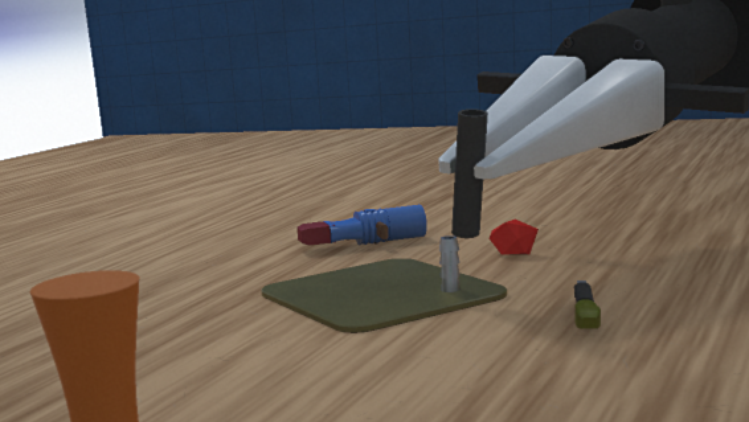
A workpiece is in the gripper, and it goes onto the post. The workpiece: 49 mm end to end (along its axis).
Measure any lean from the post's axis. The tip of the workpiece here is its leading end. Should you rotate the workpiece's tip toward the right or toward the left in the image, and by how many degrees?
Toward the right, 5°

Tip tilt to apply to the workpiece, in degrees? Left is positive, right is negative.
-5°

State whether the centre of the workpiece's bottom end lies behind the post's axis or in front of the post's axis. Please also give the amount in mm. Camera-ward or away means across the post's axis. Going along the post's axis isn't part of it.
Unclear from this view: somewhere between 12.0 mm in front and 1.0 mm in front. A closer look or another angle would help.

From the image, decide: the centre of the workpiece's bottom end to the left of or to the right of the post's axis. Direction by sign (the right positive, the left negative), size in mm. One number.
6.8

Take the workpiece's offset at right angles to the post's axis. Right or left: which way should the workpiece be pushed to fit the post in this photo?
It should be pushed to the left.

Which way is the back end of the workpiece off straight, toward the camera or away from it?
Toward the camera, by 9°.

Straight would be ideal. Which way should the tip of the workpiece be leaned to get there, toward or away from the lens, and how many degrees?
Toward the lens, 9°
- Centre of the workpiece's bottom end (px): [465, 233]
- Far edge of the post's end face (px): [448, 235]
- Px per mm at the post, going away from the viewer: 0.5
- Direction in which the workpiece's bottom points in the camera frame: [0.03, 0.89, 0.45]
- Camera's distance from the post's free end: 42.2 cm
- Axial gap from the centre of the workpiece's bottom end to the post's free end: 2.1 mm
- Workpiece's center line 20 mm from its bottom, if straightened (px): [464, 184]
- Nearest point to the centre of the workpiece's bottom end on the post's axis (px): [448, 232]
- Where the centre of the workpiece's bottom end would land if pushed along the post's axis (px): [465, 238]
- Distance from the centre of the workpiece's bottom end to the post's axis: 7.7 mm
